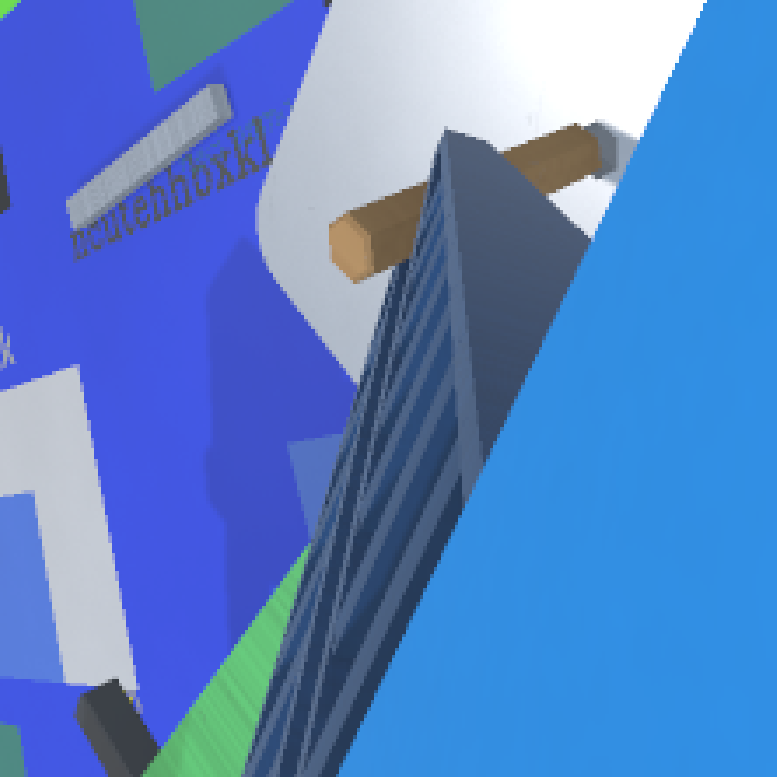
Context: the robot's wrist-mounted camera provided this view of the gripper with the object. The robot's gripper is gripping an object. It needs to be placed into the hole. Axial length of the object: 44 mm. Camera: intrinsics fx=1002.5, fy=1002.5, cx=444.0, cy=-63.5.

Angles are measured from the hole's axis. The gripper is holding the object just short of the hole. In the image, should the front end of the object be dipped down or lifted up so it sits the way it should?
down

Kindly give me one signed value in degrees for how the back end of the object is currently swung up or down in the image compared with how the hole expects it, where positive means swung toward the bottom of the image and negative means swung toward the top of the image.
+6°

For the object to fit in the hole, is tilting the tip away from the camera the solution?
Yes
